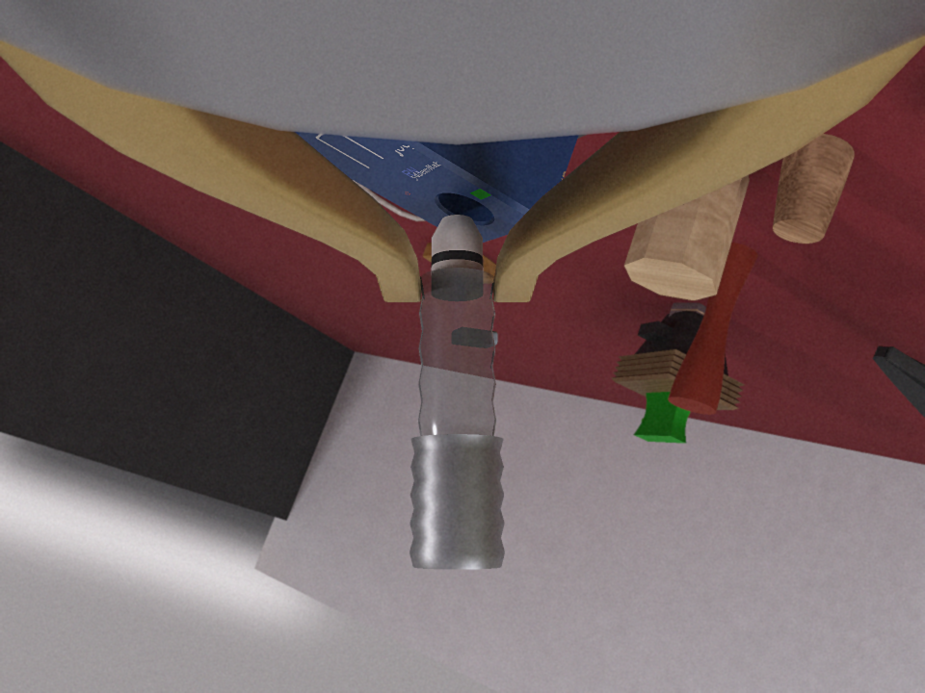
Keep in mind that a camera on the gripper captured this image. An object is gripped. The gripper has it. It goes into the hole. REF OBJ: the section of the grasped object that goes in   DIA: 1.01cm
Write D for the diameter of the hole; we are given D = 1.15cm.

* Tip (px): (457, 220)
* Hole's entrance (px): (464, 209)
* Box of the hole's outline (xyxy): [437, 194, 491, 224]
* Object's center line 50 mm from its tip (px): (457, 475)
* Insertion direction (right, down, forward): [0.34, -0.91, 0.24]
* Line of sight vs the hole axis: 68 deg
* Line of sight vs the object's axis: 68 deg
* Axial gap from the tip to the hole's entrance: 2.7 mm
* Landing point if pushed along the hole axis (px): (461, 208)
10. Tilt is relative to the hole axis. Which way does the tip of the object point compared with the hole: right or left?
Left
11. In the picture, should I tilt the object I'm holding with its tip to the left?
No
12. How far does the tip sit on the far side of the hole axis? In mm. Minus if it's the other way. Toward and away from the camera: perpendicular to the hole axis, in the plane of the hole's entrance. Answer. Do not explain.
+0.1
